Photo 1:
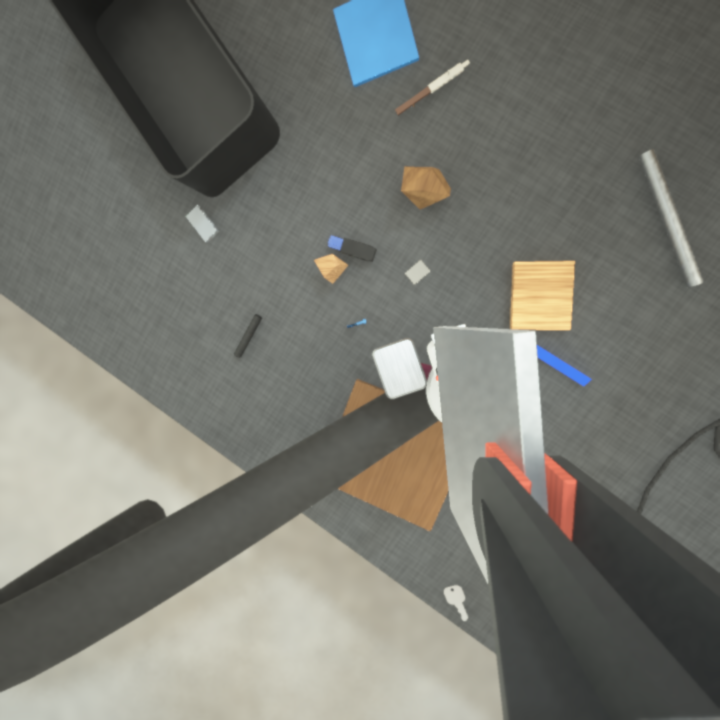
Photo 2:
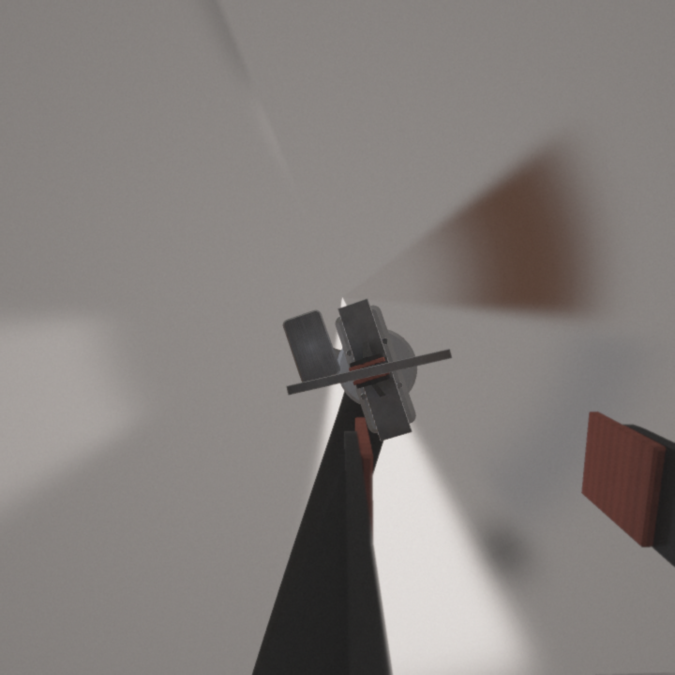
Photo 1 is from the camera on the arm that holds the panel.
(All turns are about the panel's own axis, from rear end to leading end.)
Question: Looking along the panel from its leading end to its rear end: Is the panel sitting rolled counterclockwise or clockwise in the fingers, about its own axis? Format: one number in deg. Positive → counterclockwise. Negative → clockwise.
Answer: -5
